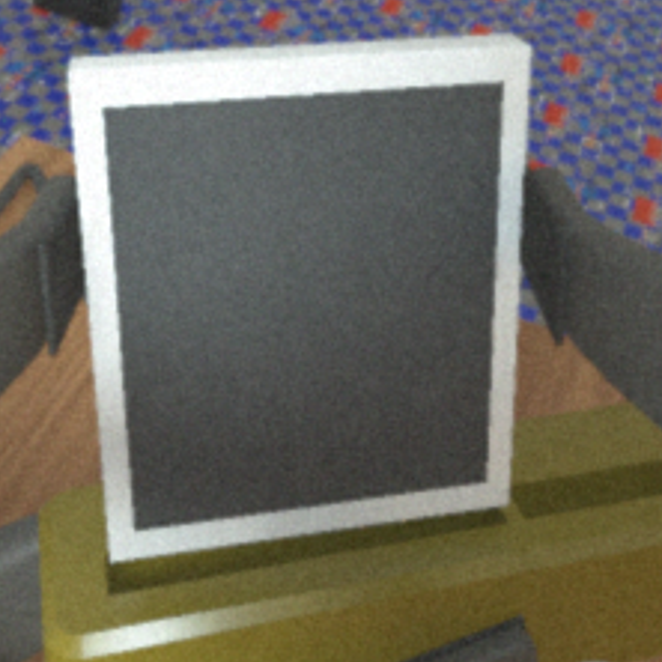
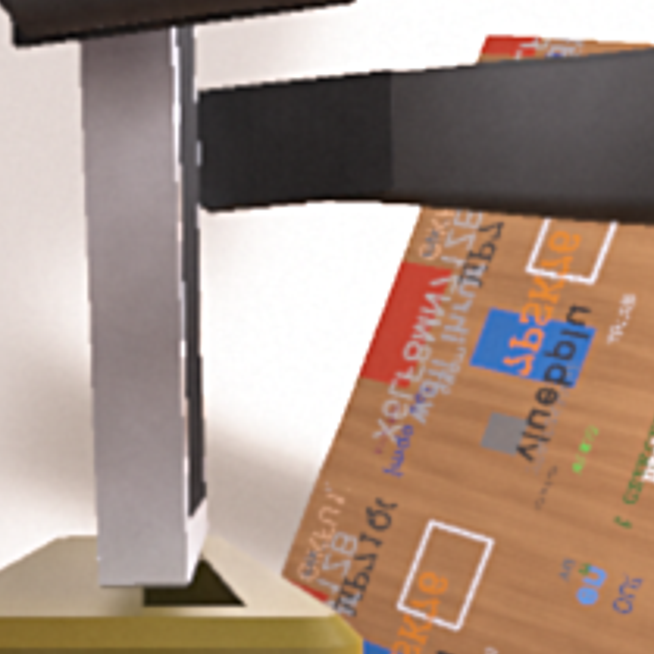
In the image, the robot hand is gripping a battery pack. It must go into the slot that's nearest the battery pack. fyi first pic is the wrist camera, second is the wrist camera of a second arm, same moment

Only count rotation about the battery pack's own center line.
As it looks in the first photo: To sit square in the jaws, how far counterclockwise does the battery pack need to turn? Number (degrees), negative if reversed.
-10
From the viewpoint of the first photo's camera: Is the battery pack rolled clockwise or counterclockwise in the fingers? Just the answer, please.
Counterclockwise
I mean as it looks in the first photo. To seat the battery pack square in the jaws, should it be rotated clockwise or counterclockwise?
Clockwise
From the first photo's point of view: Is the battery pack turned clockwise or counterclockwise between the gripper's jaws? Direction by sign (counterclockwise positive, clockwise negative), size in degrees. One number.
+10
